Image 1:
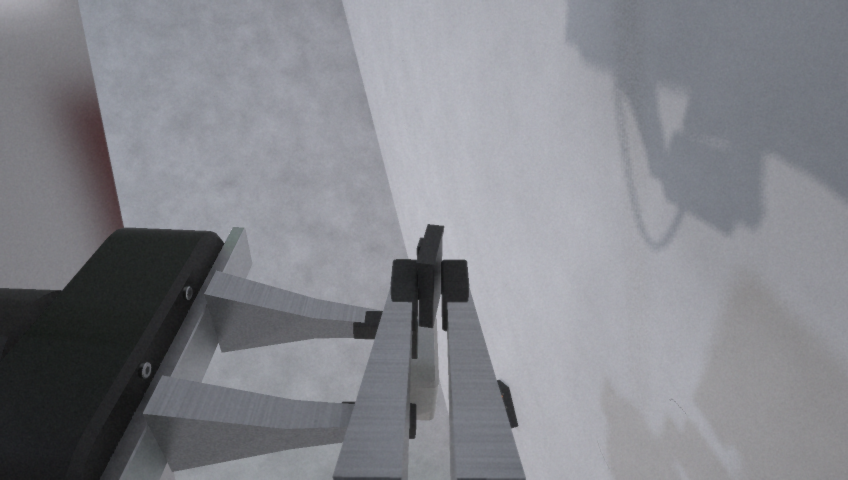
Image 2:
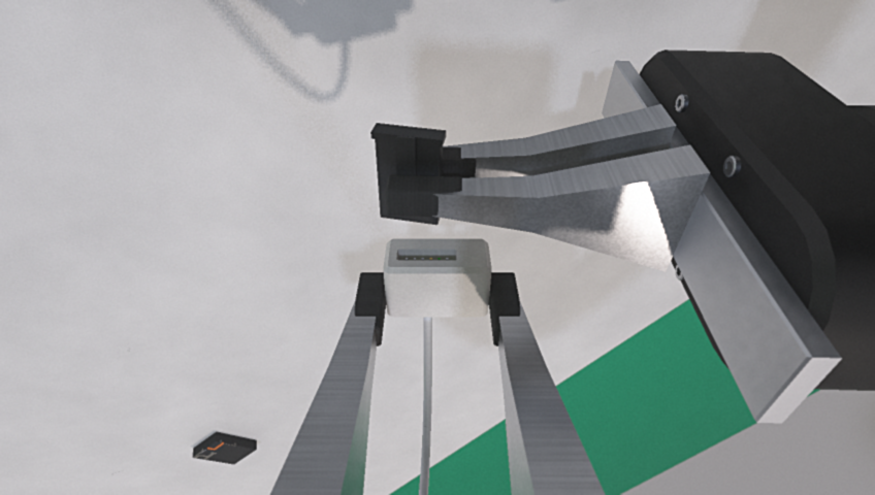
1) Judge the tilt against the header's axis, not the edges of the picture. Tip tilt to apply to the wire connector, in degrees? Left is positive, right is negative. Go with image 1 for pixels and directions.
+4°

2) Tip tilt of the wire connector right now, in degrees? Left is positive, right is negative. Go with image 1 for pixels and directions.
-4°

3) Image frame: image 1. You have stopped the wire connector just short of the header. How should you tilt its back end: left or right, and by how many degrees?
Right, 4°

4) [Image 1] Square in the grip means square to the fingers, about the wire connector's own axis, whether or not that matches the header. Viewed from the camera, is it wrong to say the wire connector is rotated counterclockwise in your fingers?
Yes

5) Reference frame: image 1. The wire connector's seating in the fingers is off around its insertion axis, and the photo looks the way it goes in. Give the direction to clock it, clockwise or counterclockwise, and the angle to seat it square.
counterclockwise, 10°

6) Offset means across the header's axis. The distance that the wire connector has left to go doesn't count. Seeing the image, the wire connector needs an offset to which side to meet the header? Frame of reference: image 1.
The left

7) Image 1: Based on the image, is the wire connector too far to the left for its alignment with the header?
No

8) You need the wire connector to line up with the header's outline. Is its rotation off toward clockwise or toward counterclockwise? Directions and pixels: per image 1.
It's off toward clockwise.

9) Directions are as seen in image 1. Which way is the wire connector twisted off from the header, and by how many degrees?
Clockwise, 11°

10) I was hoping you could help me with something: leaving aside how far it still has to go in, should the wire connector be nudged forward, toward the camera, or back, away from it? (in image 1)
forward

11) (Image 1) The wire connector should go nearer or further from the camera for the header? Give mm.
Nearer, 5.4 mm.

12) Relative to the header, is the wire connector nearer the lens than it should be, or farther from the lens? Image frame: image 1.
Farther
